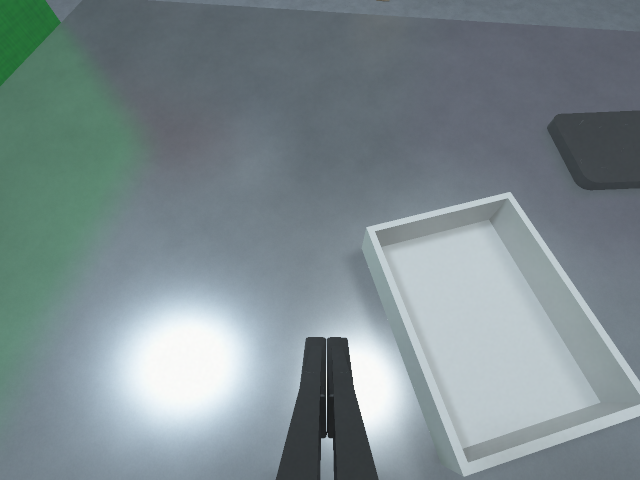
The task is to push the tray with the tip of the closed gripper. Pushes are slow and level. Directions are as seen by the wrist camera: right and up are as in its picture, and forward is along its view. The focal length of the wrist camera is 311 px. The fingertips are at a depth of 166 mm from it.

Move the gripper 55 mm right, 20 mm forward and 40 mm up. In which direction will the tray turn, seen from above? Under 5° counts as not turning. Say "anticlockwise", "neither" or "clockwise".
clockwise

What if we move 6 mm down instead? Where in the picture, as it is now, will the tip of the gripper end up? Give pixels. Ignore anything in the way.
[326, 364]

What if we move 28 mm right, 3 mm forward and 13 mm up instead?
[378, 328]
